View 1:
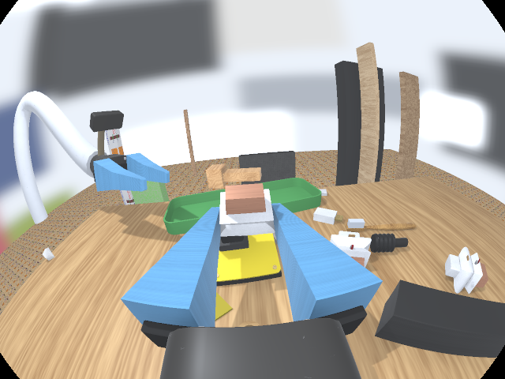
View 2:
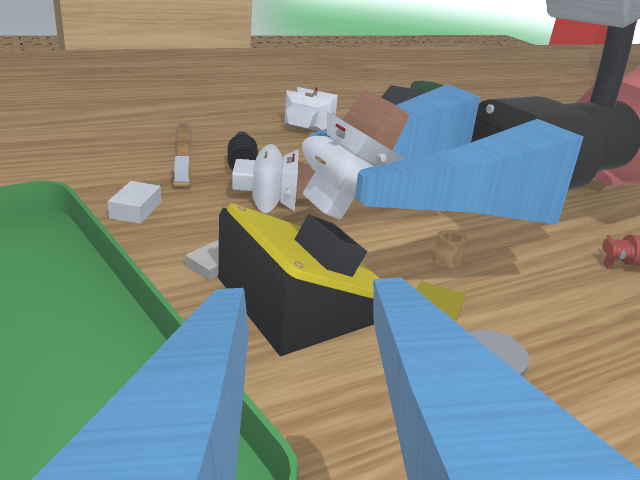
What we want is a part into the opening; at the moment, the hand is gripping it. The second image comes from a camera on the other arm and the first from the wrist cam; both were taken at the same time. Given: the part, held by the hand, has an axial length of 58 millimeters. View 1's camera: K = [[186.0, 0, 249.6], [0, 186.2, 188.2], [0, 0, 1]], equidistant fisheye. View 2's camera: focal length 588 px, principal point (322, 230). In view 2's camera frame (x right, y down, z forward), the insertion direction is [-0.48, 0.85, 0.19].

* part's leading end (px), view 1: (247, 229)
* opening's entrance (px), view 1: (232, 235)
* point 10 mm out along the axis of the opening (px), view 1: (230, 231)
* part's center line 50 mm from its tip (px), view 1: (244, 198)
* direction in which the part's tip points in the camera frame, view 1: [0.02, 0.61, 0.80]
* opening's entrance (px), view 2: (337, 232)
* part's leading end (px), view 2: (322, 207)
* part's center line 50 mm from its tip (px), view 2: (377, 116)
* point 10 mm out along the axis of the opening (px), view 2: (348, 213)
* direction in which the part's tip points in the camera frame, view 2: [-0.51, 0.84, 0.17]
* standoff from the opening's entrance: 5 mm
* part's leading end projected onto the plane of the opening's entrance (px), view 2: (317, 216)
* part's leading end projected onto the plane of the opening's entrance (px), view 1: (247, 231)
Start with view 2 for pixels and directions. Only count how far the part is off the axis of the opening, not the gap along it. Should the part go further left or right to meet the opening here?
right
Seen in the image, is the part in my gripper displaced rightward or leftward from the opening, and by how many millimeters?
Leftward, 12 mm
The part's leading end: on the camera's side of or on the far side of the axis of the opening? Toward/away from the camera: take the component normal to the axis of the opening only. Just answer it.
far side
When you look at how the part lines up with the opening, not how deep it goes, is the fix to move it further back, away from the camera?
No
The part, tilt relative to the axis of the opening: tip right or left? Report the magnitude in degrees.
left, 2°
